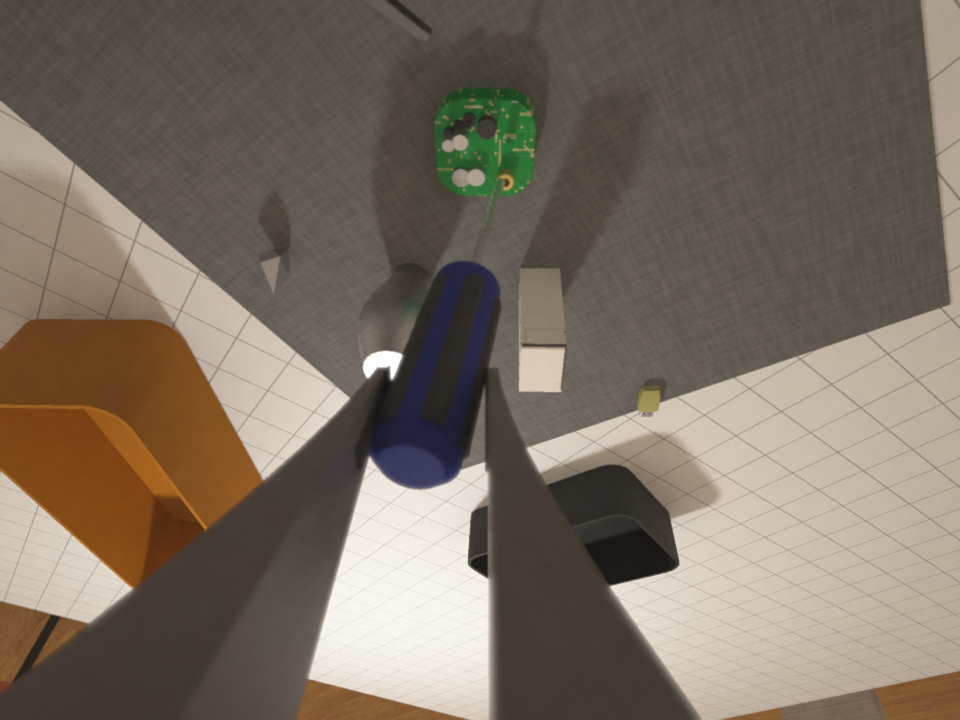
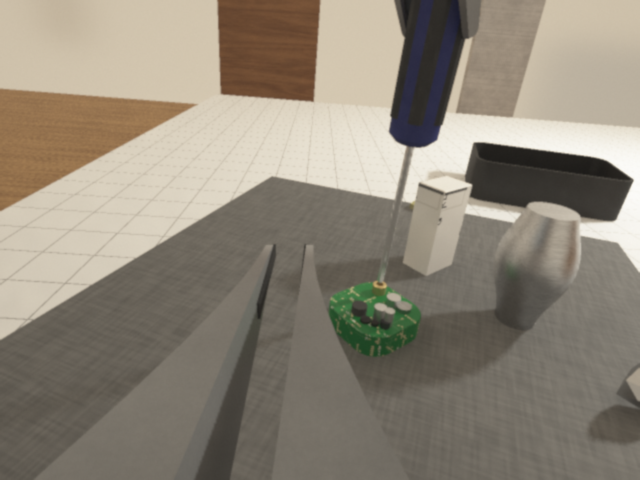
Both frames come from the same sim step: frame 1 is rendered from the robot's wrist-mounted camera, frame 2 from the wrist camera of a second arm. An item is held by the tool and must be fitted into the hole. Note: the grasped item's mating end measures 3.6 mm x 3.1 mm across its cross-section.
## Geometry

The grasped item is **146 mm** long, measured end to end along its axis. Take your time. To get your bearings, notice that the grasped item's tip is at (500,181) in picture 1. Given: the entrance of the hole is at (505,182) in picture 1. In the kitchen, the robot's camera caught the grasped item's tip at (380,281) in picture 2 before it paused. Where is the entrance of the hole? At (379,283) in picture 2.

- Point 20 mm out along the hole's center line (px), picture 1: (504,207)
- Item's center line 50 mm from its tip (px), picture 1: (481,242)
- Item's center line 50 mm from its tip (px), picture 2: (399,196)
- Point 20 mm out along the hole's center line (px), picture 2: (385,251)
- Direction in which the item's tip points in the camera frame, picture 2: [-0.09, 0.83, 0.56]
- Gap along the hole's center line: 3.5 mm
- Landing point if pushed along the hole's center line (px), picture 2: (379,286)
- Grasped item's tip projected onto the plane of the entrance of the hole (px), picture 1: (501,177)

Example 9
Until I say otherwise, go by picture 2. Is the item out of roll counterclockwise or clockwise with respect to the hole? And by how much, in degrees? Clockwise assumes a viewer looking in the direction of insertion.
Hard to tell from this view: somewhere between 7° clockwise and 21° counterclockwise. A closer look or another angle would help.

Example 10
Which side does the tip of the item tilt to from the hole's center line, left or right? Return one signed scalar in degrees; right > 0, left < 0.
-2

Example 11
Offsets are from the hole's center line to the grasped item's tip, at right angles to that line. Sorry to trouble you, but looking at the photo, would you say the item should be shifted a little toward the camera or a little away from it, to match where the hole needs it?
away

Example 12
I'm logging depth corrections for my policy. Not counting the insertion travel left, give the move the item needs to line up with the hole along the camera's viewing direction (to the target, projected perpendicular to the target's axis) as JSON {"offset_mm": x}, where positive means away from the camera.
{"offset_mm": 2.8}

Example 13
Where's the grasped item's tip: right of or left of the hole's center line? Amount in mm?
Left, 0.2 mm

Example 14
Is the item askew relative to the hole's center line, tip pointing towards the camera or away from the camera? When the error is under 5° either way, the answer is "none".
Away

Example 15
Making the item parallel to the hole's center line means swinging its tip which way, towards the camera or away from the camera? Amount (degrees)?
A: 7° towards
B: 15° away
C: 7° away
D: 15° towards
A
